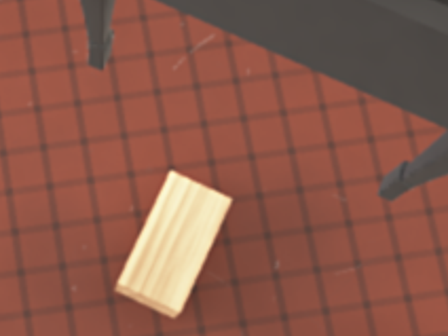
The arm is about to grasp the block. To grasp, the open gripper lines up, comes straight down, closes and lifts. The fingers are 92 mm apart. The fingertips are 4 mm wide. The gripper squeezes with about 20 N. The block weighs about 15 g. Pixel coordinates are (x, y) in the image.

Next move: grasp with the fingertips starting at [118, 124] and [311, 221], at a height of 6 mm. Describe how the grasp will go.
The fingers miss it, and close on air.
